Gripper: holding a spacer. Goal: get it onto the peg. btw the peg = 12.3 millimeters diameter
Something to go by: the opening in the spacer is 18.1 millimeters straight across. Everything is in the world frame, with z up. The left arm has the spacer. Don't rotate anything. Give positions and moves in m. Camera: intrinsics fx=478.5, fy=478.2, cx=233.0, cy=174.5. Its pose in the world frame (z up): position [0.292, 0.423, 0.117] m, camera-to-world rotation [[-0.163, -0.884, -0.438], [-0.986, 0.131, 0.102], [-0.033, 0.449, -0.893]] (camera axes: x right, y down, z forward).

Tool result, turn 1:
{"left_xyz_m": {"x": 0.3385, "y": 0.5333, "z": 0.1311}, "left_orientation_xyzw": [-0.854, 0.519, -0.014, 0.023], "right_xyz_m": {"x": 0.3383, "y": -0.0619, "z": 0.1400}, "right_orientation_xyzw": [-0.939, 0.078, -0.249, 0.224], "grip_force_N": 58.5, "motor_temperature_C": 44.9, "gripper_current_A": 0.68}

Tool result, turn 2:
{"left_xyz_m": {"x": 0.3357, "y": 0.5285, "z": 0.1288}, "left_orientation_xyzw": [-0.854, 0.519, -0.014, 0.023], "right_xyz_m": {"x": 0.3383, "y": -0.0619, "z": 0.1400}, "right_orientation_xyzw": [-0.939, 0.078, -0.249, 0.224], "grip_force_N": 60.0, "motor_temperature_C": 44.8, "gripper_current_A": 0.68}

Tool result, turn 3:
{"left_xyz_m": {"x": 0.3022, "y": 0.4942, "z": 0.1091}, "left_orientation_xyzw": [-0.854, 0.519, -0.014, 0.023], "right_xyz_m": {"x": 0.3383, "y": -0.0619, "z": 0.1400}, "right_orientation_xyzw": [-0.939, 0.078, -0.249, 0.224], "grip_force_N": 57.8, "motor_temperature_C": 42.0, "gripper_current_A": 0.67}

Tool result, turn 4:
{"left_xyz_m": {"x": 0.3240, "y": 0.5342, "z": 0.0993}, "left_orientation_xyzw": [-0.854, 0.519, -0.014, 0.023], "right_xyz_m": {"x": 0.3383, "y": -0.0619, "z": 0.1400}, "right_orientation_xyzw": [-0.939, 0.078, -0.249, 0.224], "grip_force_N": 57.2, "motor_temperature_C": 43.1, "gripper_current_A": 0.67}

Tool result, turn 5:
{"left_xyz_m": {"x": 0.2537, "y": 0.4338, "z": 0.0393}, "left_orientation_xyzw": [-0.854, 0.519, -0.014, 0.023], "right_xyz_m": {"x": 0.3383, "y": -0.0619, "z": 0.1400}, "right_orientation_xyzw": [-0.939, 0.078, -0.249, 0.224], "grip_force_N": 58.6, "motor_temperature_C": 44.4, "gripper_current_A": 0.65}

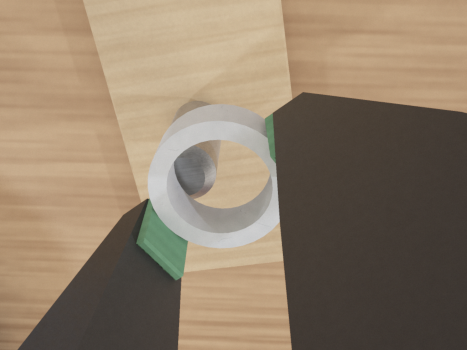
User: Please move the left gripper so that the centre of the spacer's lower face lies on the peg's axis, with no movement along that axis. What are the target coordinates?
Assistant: {"x": 0.2519, "y": 0.4417, "z": 0.0393}
